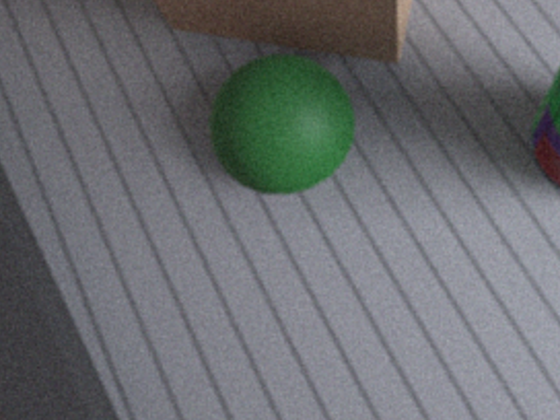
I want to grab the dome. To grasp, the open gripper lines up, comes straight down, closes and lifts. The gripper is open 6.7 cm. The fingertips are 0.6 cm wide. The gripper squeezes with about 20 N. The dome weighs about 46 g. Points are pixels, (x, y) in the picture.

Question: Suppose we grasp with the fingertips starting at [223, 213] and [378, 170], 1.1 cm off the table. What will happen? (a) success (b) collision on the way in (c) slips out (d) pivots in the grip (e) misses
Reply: e
